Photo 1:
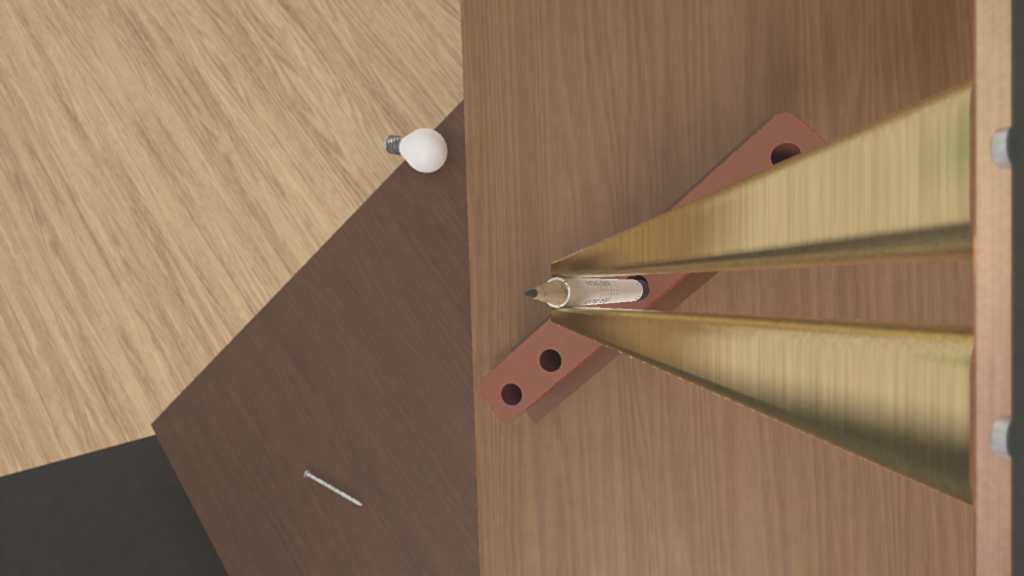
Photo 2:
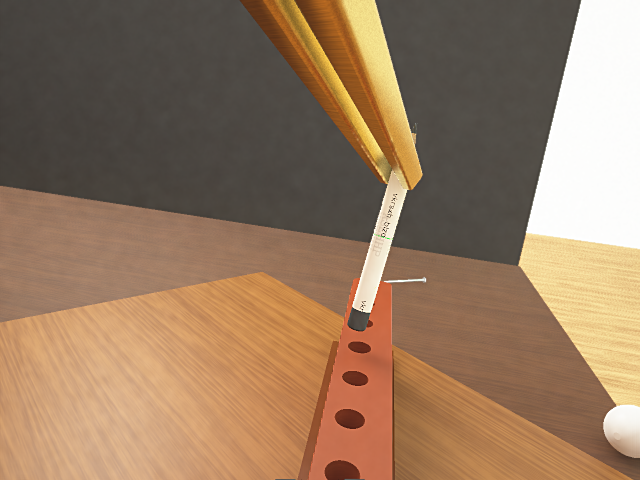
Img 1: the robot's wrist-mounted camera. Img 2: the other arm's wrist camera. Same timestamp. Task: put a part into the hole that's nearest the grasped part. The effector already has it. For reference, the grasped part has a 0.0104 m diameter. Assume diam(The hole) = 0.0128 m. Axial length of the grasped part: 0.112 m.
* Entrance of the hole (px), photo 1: (635, 286)
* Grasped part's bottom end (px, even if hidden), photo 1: (639, 290)
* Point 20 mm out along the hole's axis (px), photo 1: (631, 286)
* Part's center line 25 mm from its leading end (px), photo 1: (622, 290)
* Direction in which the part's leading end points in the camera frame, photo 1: [0.54, -0.01, 0.84]
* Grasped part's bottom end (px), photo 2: (355, 328)
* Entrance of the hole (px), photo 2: (359, 347)
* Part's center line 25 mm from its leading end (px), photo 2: (368, 284)
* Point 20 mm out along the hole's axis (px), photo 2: (364, 313)
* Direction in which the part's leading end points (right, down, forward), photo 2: [-0.26, 0.96, 0.13]
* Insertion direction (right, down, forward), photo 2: [-0.10, 0.95, 0.28]
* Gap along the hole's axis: 11.3 mm
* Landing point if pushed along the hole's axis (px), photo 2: (353, 346)
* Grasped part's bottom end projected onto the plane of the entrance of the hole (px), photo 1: (641, 290)
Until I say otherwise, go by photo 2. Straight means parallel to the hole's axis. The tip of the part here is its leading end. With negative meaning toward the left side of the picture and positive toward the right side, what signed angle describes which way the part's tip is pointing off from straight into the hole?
-8°
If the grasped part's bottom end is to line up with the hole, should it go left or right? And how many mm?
3.4 mm right
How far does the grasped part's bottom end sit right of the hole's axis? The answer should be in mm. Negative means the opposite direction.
-3.4
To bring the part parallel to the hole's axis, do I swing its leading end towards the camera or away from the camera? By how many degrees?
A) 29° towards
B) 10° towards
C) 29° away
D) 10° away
D
